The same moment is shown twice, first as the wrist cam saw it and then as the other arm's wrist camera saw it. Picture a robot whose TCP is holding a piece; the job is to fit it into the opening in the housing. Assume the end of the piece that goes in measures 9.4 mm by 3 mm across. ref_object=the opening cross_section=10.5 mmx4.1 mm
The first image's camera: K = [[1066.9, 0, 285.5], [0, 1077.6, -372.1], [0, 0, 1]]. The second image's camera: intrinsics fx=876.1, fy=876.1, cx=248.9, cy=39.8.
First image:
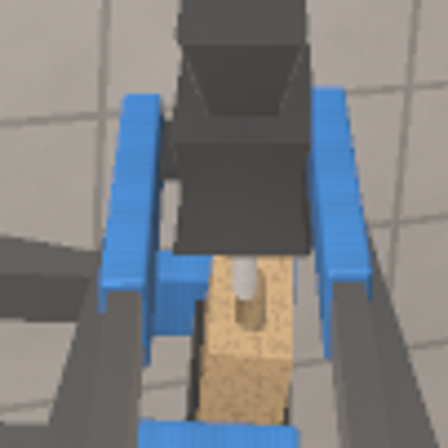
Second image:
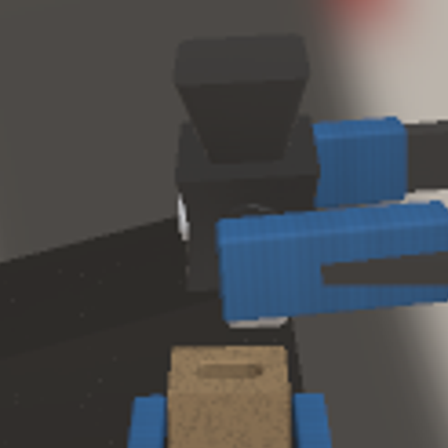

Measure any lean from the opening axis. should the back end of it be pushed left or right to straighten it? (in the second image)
right
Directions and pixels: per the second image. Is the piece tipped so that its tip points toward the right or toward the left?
Its tip points toward the right.
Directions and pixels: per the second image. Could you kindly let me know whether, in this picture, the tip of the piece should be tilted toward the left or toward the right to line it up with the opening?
The tip should be tilted toward the left.
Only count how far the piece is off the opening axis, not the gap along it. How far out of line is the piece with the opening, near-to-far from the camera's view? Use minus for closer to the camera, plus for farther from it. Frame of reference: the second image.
-1.8 mm
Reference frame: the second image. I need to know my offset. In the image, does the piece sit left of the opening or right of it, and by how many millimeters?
Right of it, 4.5 mm
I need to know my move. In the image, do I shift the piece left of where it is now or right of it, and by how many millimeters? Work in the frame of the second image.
Left of it, 4.5 mm
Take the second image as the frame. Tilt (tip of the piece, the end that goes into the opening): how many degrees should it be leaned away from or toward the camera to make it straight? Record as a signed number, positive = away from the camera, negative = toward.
-7.1°
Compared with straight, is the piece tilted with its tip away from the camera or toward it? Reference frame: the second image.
It's tilted with its tip away from the camera.
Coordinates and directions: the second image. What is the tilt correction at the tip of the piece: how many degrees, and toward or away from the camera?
7.1° toward the camera
